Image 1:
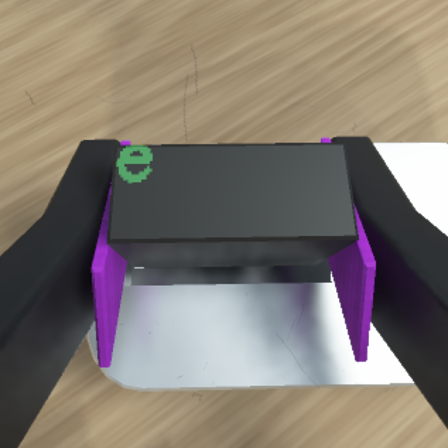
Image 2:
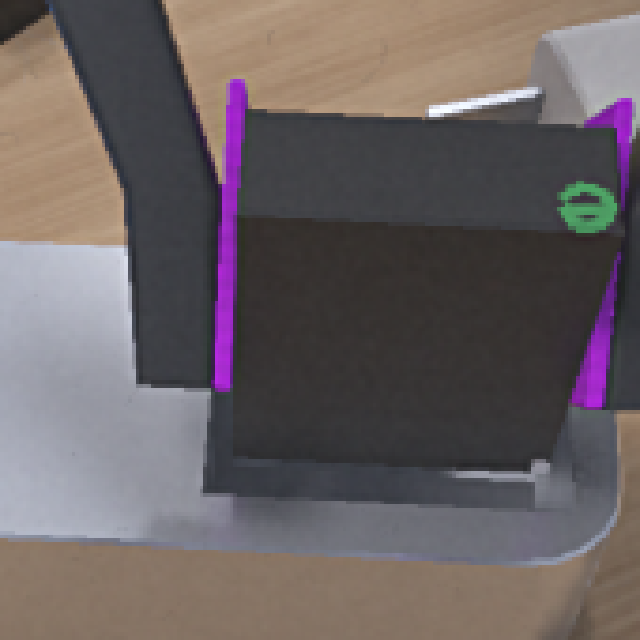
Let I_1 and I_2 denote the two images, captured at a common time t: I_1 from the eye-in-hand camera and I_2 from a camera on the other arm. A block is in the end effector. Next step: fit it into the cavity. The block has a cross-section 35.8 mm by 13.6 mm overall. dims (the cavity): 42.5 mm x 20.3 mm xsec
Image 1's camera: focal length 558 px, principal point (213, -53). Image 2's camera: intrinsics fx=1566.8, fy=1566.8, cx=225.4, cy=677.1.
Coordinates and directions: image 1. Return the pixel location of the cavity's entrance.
(224, 227)
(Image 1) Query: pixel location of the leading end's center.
(224, 229)
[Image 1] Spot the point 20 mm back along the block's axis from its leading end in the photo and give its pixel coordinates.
(227, 212)
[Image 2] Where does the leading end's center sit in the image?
(389, 420)
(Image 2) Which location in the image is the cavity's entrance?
(388, 431)
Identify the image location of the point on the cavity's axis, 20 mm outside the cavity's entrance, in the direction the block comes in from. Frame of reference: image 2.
(406, 318)
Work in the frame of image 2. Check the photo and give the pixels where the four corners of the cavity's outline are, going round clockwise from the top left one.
(213, 353), (568, 371), (574, 513), (201, 494)
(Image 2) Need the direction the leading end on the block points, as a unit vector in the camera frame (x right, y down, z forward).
[0.00, 0.46, 0.89]
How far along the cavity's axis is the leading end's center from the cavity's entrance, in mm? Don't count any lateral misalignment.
1 mm
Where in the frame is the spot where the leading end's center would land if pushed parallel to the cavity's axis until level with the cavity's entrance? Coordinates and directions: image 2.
(388, 427)
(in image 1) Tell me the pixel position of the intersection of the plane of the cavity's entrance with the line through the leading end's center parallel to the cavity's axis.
(224, 230)
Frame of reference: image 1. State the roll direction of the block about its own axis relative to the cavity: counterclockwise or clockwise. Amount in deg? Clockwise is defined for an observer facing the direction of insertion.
0.0°
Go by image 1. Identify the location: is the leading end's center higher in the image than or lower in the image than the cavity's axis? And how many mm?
0 mm
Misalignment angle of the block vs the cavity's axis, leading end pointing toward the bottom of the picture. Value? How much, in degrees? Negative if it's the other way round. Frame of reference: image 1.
0.0
